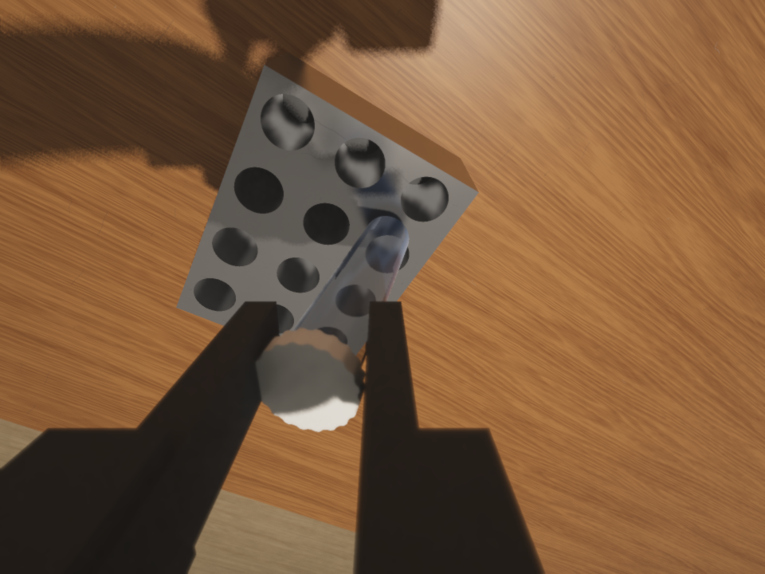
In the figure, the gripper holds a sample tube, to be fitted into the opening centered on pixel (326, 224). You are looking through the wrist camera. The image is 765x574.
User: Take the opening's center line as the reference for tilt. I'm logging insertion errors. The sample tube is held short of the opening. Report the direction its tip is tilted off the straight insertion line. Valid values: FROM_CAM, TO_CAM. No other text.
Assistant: FROM_CAM
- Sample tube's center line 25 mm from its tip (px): (378, 254)
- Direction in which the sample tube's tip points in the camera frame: [0.19, -0.44, 0.88]
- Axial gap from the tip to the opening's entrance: 9.7 mm
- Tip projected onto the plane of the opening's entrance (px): (386, 229)
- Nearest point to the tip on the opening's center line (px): (324, 232)
